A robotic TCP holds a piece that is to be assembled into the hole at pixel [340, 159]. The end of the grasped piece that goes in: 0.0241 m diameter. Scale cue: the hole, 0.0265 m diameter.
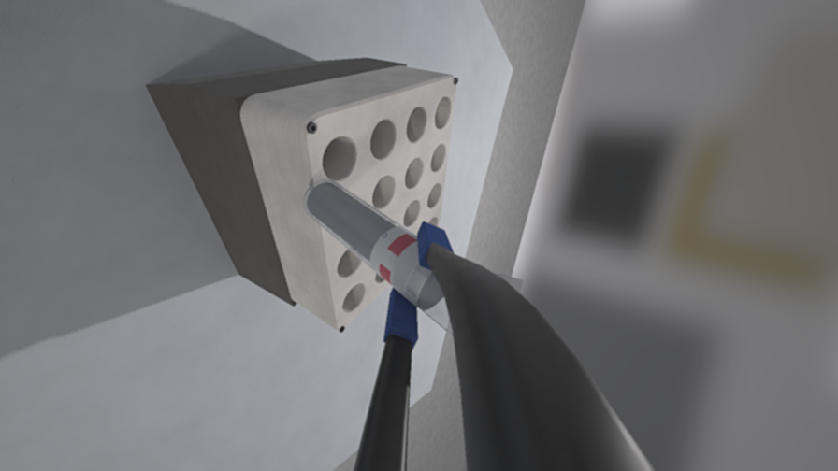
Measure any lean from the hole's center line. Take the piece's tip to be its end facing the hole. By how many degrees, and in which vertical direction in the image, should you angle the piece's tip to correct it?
7.4° down

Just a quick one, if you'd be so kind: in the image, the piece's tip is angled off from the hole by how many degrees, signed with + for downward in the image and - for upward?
-7.4°

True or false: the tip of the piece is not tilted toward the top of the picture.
False

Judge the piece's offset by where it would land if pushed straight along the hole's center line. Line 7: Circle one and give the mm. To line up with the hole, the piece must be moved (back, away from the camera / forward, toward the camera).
Back, away from the camera, 8.4 mm

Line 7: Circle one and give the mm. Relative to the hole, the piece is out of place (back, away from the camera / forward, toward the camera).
Forward, toward the camera, 8.4 mm

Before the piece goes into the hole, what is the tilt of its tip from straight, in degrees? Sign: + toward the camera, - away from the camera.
-8.8°

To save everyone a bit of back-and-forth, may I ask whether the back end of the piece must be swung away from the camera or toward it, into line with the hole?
Away

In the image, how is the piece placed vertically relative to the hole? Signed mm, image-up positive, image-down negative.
-24.5 mm
